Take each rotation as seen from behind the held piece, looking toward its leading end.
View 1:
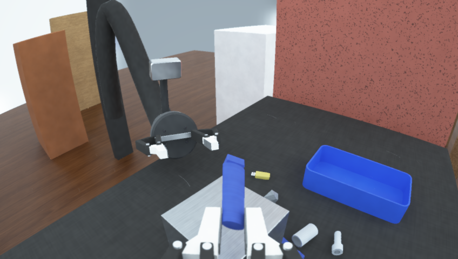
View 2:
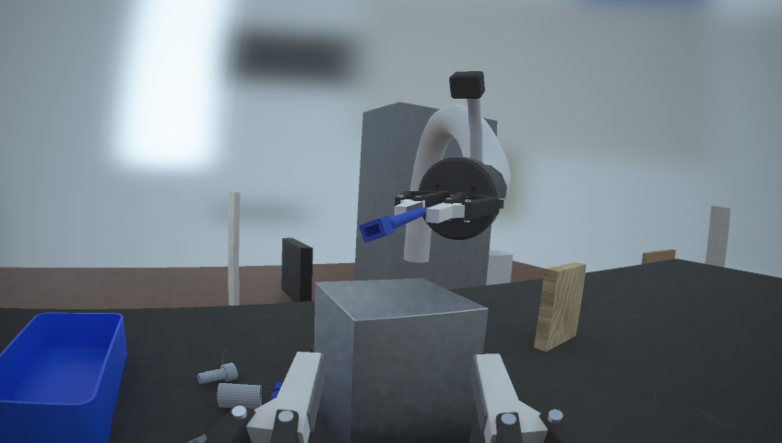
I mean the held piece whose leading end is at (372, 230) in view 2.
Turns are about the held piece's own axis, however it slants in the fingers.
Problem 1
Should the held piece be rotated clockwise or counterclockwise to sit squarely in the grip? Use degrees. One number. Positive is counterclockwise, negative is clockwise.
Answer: 22
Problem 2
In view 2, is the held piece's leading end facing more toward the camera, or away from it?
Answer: Toward
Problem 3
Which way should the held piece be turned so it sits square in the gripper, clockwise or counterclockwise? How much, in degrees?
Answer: 22° counterclockwise
